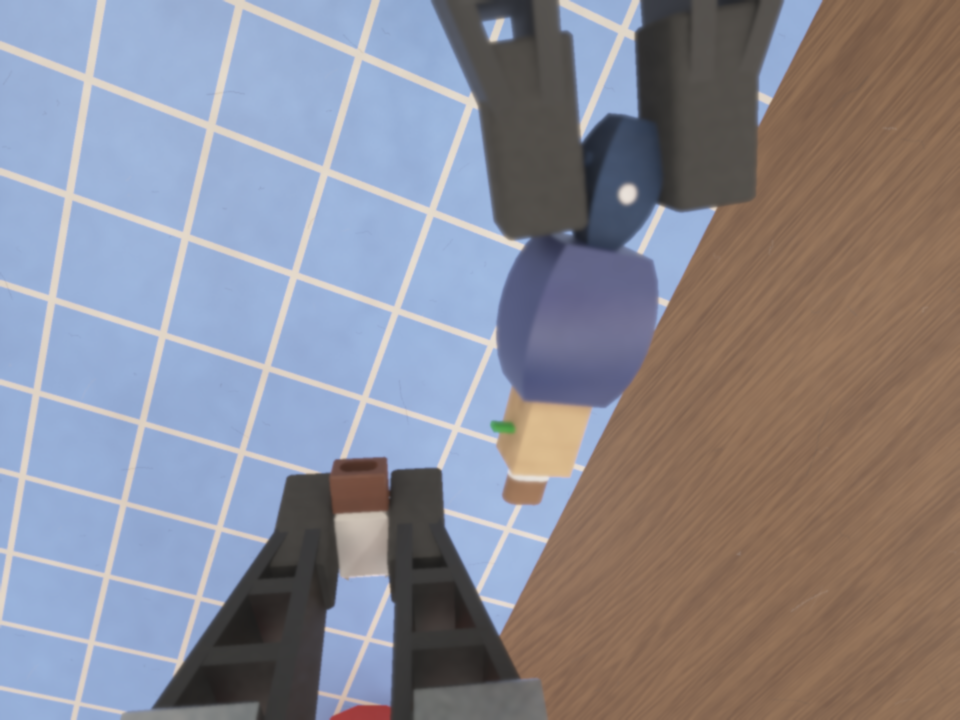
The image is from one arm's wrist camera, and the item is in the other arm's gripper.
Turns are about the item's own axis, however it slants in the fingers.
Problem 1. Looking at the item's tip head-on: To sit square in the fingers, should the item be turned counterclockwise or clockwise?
counterclockwise

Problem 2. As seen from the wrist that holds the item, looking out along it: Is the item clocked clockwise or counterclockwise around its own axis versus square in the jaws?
counterclockwise

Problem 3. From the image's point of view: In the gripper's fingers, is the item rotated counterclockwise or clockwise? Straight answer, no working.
counterclockwise
